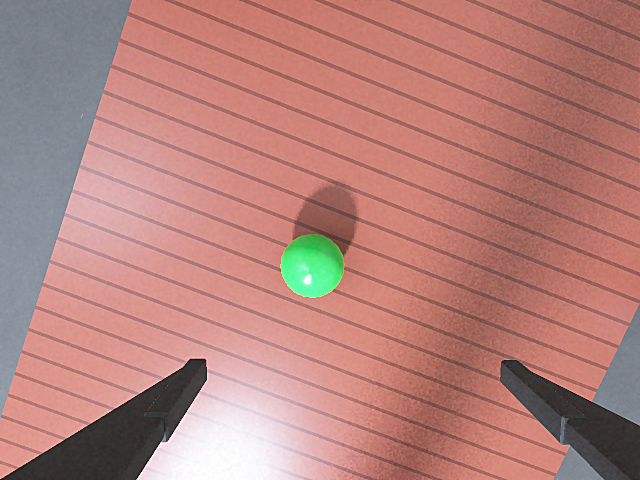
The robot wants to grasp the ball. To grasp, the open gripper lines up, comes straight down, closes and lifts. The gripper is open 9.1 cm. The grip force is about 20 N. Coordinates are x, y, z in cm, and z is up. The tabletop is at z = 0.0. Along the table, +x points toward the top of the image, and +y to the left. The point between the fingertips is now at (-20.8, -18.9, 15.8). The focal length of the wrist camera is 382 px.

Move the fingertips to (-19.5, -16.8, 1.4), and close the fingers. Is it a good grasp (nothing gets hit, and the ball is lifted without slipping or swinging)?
Yes.
